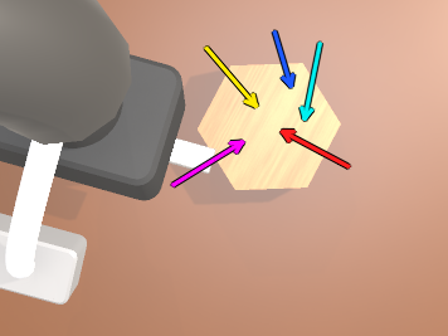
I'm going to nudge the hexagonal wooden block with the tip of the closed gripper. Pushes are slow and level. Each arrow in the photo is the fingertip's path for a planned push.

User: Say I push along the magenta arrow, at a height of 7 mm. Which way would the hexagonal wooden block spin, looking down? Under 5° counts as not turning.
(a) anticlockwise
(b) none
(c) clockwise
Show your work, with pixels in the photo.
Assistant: The push goes from [173, 184] to [242, 142].
In the photo, it goes mostly right.
The center of mass is at [269, 125].
The push's line passes through the center of mass.
Pushing right, through the center of mass, slides it with almost no turn.
Answer: b
